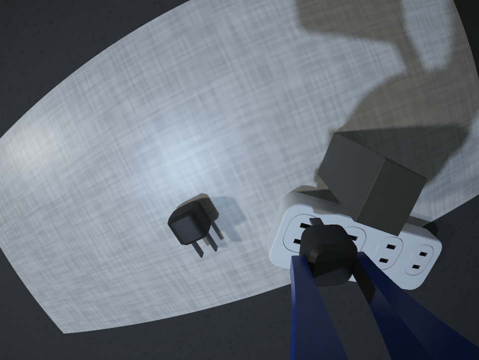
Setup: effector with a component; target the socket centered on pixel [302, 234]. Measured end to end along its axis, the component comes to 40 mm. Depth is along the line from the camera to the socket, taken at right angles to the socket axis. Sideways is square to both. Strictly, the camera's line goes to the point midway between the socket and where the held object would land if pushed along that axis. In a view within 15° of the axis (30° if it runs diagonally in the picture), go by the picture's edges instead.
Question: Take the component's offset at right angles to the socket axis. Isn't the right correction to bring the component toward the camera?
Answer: No
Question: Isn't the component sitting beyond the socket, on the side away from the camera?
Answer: No
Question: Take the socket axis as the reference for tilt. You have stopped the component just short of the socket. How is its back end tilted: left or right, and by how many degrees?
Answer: Right, 2.1°
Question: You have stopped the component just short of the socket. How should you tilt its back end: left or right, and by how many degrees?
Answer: Left, 2.1°
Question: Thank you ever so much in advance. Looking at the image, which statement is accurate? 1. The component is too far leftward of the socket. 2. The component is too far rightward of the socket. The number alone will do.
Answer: 2
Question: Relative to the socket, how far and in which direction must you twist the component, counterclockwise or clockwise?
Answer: Twist it 15.5° clockwise.
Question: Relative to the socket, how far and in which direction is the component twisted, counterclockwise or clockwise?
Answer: It's twisted 15.5° counterclockwise.
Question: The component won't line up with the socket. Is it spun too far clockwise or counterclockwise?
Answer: It's spun 15.5° too far counterclockwise.
